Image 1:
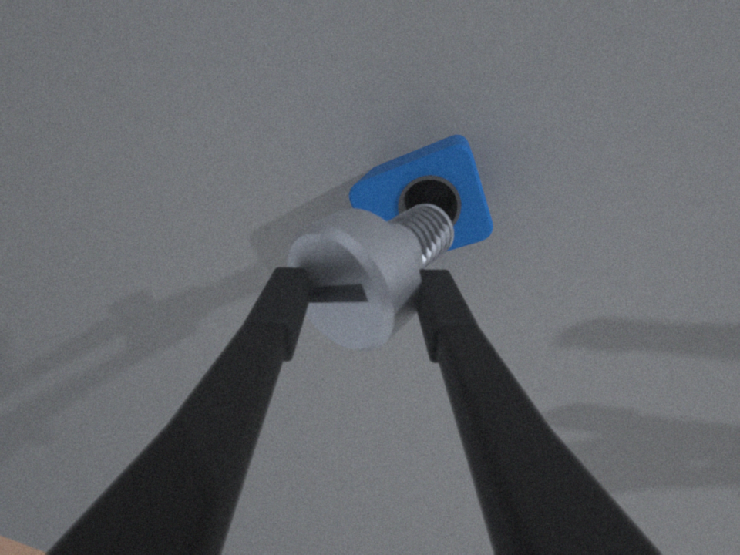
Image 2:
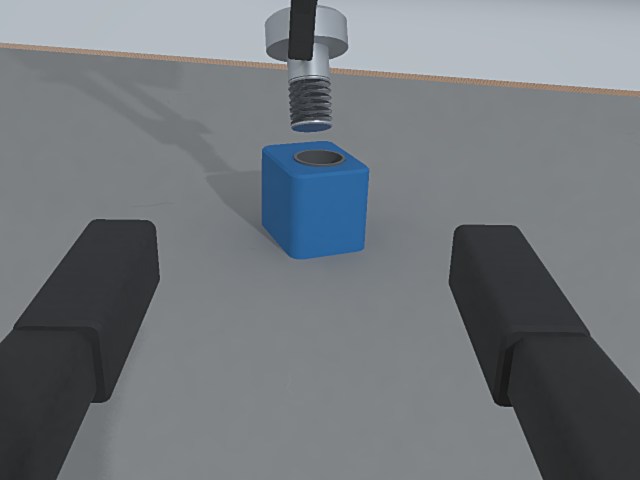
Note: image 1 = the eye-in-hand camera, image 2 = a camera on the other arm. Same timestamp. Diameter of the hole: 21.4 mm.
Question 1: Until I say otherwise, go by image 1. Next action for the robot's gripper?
Tilt the gripped screw's back end 27° right and 9° to the near side, pivoting on its tip. Move the gripped screw 1.8 mm left and 3.9 mm to the near side. Then push it straight in.
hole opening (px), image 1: (429, 207)
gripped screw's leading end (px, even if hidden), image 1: (430, 229)
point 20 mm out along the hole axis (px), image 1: (425, 223)
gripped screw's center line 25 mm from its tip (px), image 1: (388, 256)
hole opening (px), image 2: (319, 156)
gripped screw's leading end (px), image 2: (311, 127)
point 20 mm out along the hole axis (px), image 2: (321, 114)
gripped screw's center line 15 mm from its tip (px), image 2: (309, 95)
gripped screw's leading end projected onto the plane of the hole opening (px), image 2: (310, 157)
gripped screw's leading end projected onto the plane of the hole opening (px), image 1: (432, 217)
